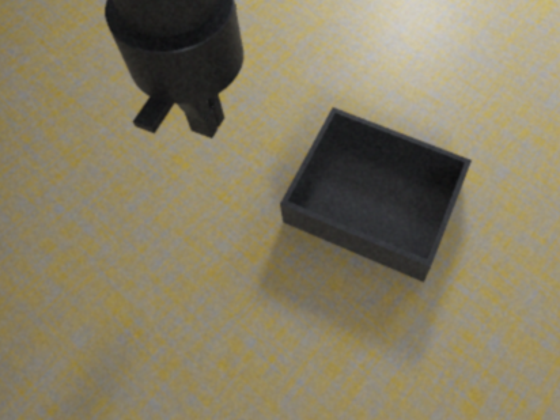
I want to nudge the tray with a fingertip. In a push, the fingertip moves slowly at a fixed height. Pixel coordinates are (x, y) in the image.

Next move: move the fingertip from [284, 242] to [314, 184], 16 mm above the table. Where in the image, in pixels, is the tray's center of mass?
[376, 194]

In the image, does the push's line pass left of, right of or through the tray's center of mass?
Left of it

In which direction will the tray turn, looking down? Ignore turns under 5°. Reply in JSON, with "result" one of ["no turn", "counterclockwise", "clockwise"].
{"result": "clockwise"}
